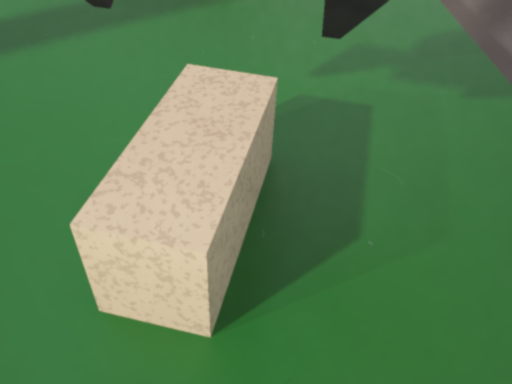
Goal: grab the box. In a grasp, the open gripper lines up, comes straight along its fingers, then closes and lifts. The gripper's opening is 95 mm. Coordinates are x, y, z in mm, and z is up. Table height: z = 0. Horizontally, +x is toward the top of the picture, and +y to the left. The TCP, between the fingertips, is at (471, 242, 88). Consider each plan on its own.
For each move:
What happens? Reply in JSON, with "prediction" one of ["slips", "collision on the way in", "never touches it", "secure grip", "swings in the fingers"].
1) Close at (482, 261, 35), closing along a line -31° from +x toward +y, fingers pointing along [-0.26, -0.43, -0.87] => {"prediction": "slips"}
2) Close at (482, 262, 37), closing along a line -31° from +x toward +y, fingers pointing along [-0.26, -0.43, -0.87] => {"prediction": "slips"}
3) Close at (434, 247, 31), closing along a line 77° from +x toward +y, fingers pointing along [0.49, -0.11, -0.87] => {"prediction": "secure grip"}
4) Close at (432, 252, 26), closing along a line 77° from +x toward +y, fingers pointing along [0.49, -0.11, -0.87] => {"prediction": "secure grip"}
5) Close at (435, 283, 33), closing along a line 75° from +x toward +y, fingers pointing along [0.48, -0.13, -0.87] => {"prediction": "collision on the way in"}
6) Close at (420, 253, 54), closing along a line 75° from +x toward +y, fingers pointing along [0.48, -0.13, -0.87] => {"prediction": "slips"}
